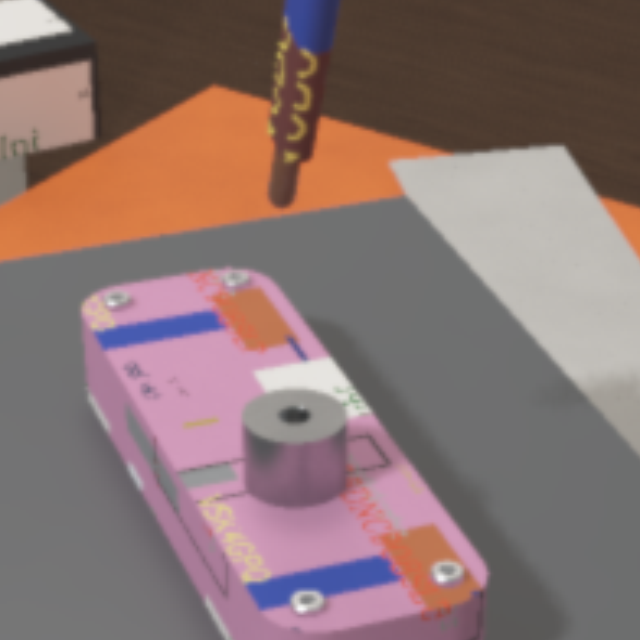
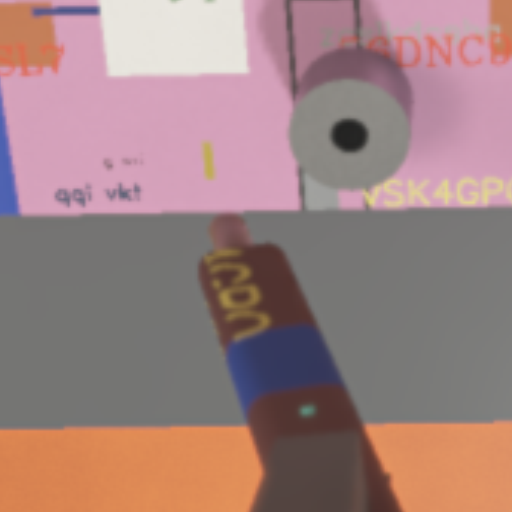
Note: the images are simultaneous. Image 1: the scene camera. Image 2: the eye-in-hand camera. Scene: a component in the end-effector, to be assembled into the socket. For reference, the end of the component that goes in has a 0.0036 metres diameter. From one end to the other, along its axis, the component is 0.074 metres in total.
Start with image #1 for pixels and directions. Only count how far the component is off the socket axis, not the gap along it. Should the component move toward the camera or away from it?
toward
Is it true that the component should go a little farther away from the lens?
No
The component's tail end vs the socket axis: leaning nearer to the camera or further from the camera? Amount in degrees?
nearer, 15 deg
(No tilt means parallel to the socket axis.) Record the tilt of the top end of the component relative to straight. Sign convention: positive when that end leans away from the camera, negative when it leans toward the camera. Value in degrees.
-15°
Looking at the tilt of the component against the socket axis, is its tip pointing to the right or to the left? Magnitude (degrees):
left, 8 deg
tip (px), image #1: (280, 201)
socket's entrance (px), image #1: (294, 415)
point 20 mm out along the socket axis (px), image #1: (293, 272)
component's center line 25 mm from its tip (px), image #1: (307, 36)
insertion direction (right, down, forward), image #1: [0.00, 0.79, 0.61]
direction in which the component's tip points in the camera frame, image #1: [-0.14, 0.60, 0.79]
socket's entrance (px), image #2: (349, 136)
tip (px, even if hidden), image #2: (225, 225)
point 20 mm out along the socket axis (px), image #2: (336, 219)
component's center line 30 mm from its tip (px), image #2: (285, 376)
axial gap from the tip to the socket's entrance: 24.4 mm
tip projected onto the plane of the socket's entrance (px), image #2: (255, 122)
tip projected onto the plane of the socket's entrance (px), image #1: (282, 374)
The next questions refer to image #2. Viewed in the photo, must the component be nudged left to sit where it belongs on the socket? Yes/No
No
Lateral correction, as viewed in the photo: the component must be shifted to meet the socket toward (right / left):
Right
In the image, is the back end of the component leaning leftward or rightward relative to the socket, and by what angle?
Rightward, 16°
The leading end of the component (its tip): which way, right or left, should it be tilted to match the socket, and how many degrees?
Right, 16°
